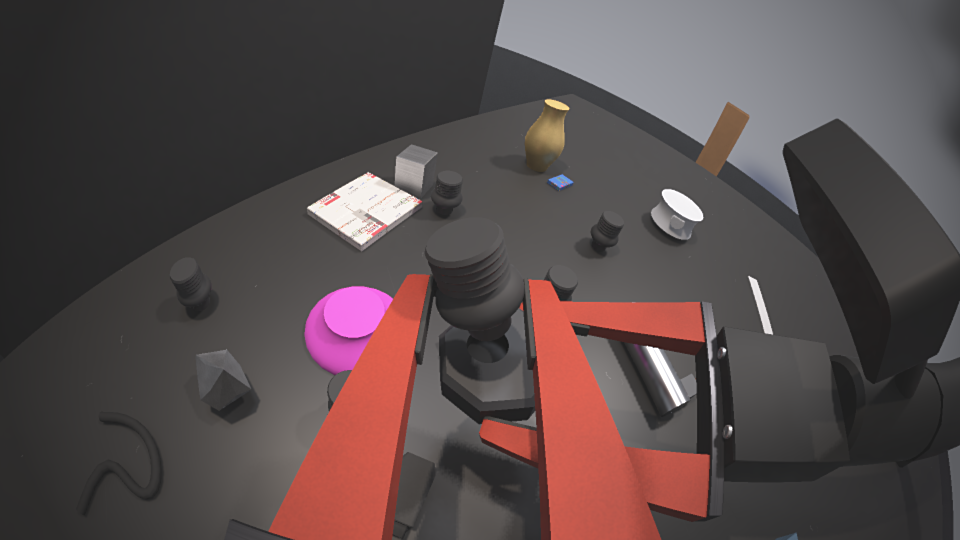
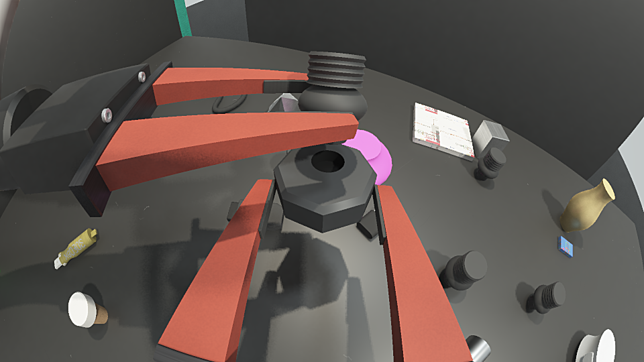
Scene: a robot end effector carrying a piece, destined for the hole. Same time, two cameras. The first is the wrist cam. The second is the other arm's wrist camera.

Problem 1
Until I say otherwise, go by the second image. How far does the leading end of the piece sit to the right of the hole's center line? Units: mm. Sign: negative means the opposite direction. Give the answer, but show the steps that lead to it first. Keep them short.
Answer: Leading end at (329, 138), hole at (327, 160)
Gap along the axis ≈ 12.7 mm
Pushed straight in, it lands at (328, 160)
Its miss has a component of 0.2 px to the right
Scale that way ≈ 2.15 px/mm
Offset = 0.2 / 2.15 = 0.1 mm
Answer: 0.1

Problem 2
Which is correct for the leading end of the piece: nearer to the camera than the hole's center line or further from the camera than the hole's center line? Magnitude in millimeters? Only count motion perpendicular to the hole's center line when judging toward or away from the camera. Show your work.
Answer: The second image: leading end at (329, 138), hole at (327, 160)
The first image: leading end at (489, 324), hole at (487, 344)
Let g be the gap along the axis, d the offset away from the second image's camera, and s the offset to the right in the second image
s ≈ 0.1 mm
In the second image it looks 9.6 mm out along the axis: 0.75 g + 0.66 d = 9.6
In the first image it looks -0.1 mm across the axis (right is positive): -0.98 d + 0.21 s = -0.1
Solving: g = 12.7 mm, d = 0.1 mm
Answer: 0.1 mm further

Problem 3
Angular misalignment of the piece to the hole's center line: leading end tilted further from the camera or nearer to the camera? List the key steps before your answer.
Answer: If it were straight, the piece would be seen about 54° from end-on
It's seen about 71° from end-on
Its back end leans 71 - 54 = 17° further from the camera, so its leading end points nearer to the camera
Answer: nearer

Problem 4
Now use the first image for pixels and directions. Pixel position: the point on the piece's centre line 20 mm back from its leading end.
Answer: (475, 281)

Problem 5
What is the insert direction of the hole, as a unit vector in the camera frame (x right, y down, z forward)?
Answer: [-0.04, 0.69, 0.72]

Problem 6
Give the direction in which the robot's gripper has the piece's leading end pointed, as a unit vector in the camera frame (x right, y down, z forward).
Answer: [0.23, 0.76, 0.61]

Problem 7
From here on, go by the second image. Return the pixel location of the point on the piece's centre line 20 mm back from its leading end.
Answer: (333, 92)

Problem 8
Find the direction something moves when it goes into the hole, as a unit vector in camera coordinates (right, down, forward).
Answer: [-0.03, 0.69, 0.72]

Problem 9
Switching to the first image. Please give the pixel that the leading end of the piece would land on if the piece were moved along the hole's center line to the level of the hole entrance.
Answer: (487, 344)
